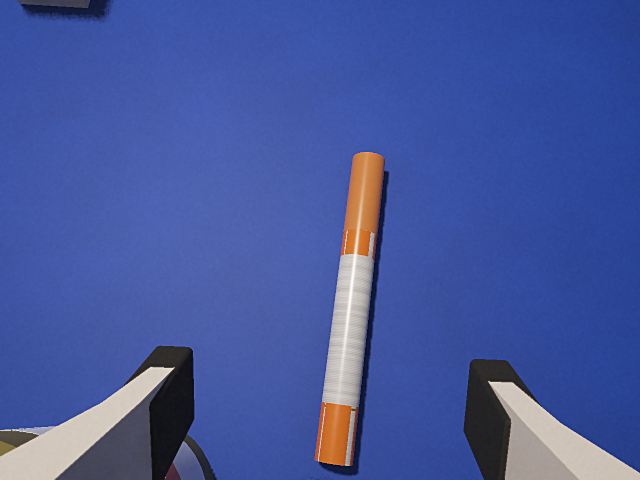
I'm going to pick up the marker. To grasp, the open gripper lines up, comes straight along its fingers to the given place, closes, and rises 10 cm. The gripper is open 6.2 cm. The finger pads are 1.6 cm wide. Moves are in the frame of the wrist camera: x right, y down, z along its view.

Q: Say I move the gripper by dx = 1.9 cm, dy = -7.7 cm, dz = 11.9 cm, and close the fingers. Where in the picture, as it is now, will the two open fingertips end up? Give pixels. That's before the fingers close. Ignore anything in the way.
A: (299, 145) and (433, 149)

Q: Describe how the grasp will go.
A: The fingers miss it, and close on air.

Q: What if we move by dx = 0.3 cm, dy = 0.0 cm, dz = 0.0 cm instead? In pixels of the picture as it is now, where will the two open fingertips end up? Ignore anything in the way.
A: (206, 384) and (478, 396)

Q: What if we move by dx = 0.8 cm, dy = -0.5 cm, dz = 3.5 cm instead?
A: (249, 333) and (458, 341)

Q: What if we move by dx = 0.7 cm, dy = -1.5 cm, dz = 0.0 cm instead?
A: (222, 317) and (494, 328)
